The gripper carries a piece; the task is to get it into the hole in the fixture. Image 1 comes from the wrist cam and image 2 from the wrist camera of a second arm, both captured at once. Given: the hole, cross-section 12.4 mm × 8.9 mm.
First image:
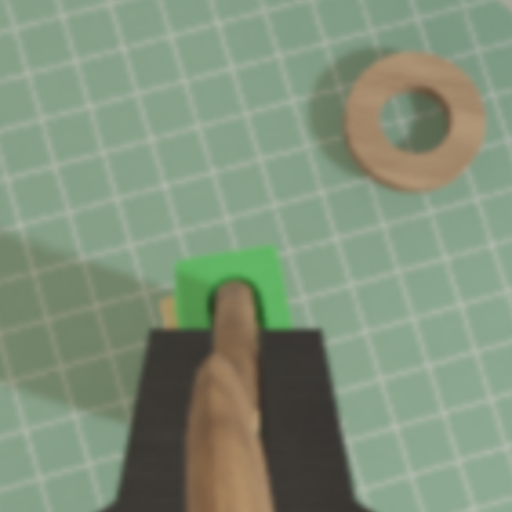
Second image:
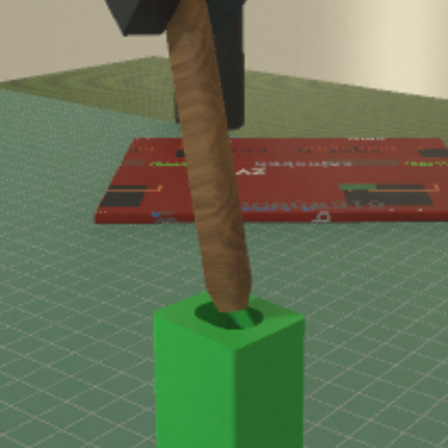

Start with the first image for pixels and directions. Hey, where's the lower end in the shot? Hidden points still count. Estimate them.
(235, 305)
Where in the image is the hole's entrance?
(236, 313)
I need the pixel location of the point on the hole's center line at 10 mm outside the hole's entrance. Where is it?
(239, 300)
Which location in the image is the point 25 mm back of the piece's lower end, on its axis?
(235, 334)
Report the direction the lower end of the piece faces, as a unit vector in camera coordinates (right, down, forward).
[0.00, -0.23, 0.97]
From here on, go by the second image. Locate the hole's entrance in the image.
(229, 314)
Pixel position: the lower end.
(233, 310)
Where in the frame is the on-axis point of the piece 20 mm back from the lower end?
(213, 189)
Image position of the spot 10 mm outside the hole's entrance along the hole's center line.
(228, 257)
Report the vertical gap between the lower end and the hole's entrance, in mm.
1
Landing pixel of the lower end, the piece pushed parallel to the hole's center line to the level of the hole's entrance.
(233, 316)
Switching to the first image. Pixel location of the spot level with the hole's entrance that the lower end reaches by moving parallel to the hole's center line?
(235, 307)
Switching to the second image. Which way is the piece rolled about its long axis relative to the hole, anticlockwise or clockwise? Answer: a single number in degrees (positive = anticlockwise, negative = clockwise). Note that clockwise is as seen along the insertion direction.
-3
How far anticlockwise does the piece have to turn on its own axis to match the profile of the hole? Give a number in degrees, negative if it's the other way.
3
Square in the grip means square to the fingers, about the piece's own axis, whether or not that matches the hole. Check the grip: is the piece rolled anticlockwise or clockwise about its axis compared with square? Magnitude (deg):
7° anticlockwise
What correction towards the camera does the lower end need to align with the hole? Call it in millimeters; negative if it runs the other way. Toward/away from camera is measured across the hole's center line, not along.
-1
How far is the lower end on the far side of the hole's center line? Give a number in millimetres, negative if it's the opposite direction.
-1
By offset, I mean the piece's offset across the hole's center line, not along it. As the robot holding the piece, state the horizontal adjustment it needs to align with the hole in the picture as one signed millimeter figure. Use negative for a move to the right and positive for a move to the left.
+1 mm
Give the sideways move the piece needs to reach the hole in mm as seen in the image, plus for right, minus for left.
-1 mm
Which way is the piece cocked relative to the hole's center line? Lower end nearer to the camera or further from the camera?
Nearer
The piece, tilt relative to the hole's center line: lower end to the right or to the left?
Right
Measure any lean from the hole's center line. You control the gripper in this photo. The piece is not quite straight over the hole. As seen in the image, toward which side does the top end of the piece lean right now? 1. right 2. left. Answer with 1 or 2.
2
